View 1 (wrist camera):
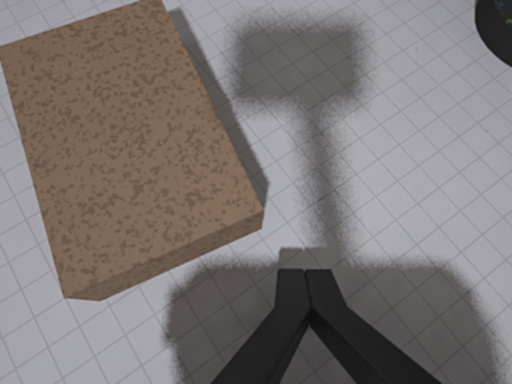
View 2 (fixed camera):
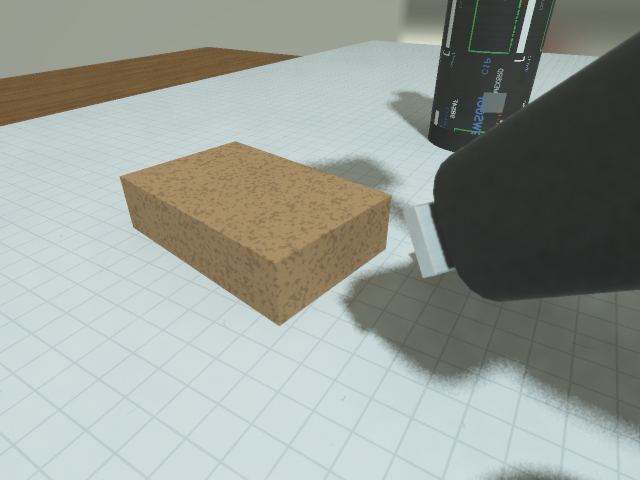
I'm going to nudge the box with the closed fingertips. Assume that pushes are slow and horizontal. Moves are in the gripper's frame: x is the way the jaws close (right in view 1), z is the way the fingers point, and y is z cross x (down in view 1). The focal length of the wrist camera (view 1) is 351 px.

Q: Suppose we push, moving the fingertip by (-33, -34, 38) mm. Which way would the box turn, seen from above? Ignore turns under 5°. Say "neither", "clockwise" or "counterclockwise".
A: counterclockwise
